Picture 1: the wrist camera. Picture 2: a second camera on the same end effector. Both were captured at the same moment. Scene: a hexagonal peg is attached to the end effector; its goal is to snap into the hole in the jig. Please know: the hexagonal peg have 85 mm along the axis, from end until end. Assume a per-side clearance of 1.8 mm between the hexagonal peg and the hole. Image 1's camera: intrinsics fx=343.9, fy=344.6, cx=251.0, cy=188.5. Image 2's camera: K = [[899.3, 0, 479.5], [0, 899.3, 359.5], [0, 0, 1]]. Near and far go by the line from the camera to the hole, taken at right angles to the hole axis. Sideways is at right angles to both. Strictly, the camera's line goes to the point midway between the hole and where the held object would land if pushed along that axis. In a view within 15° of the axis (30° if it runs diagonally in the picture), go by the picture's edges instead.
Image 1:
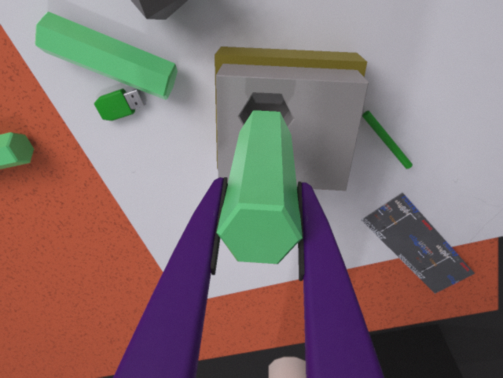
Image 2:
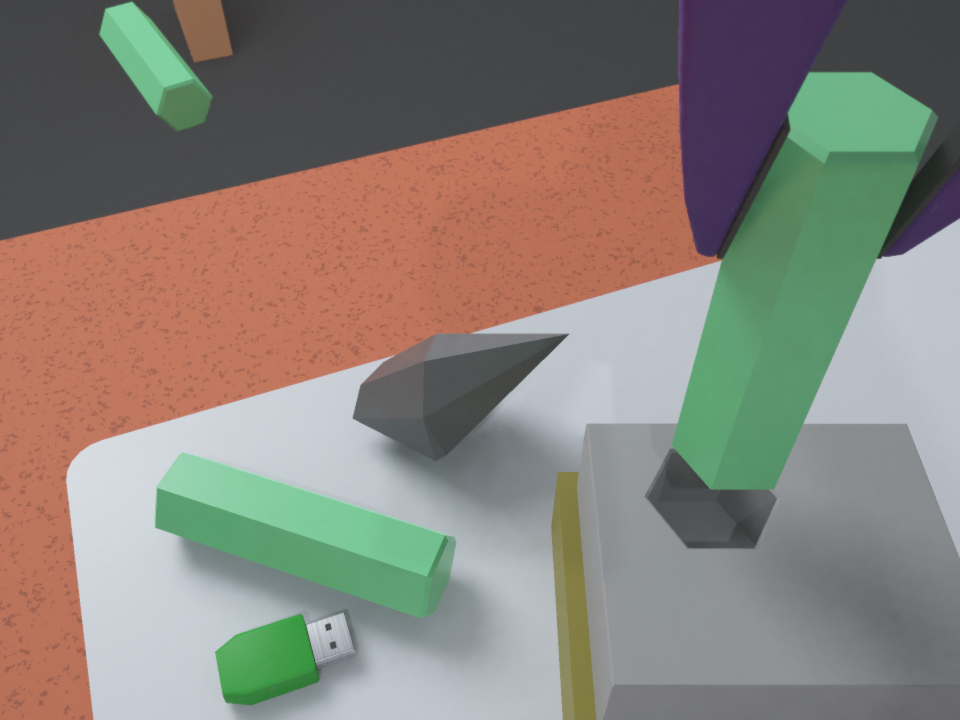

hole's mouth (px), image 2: (712, 496)
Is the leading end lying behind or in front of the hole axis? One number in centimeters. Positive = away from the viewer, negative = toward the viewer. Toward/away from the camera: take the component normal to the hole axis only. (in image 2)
-0.04
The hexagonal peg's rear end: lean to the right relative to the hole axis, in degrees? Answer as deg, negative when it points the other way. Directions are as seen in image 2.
-0.1
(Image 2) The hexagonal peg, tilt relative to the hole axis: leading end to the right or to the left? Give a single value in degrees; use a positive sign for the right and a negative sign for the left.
0.1
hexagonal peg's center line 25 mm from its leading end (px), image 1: (264, 152)
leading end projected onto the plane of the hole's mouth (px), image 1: (266, 118)
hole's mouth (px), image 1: (266, 117)
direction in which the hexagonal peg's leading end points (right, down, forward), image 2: [0.00, 0.66, 0.75]
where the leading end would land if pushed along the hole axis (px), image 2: (713, 498)
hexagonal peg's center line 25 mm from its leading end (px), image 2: (757, 373)
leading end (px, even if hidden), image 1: (265, 131)
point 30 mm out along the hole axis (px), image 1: (265, 138)
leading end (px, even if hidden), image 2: (731, 448)
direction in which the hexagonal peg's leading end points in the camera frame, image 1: [0.06, -0.52, 0.85]
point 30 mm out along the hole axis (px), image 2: (740, 418)
